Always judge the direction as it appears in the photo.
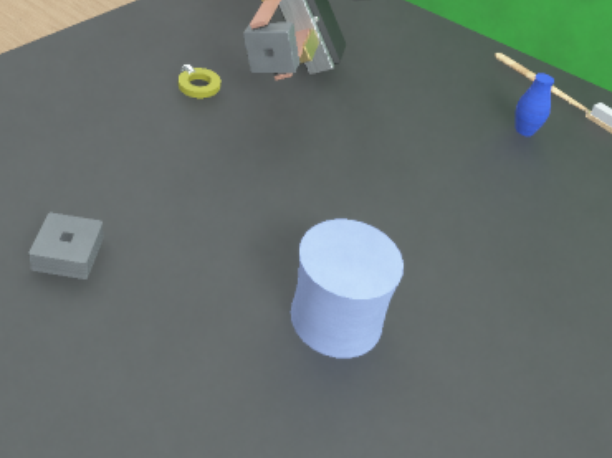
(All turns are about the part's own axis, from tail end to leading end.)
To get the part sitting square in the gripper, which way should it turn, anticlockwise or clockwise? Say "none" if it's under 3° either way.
anticlockwise
